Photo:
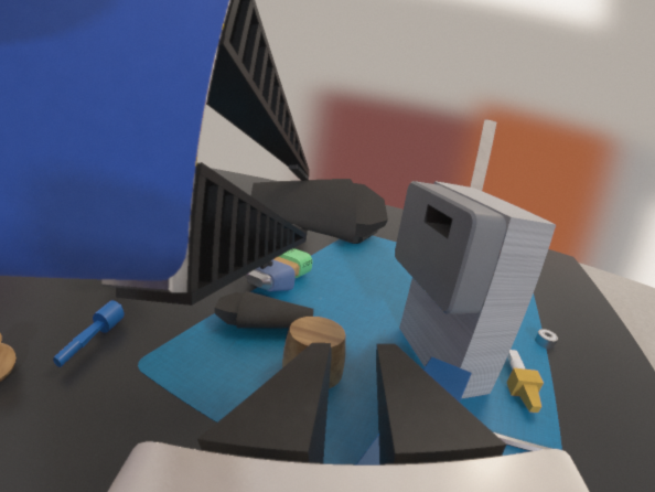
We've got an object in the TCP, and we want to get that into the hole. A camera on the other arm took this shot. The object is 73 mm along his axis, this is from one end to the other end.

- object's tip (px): (384, 212)
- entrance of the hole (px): (437, 220)
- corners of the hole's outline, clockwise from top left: (427, 203), (452, 218), (447, 239), (423, 221)
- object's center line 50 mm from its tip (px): (294, 202)
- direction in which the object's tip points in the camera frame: [0.97, 0.08, 0.24]
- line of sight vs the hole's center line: 59.8°
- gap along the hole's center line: 29.5 mm
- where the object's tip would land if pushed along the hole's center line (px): (431, 217)

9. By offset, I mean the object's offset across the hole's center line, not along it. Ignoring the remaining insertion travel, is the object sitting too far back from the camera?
Yes.

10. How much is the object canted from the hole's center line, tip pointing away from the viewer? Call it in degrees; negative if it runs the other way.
-3.1

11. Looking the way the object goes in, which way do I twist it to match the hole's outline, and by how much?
Counterclockwise, 32.8°

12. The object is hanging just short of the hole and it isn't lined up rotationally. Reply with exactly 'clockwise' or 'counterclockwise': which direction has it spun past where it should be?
clockwise

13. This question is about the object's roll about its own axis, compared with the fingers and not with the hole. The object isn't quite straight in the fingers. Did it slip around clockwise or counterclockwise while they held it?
It slipped around counterclockwise, 31.3 degrees.

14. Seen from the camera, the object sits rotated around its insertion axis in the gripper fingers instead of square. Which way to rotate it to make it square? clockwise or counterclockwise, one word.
clockwise
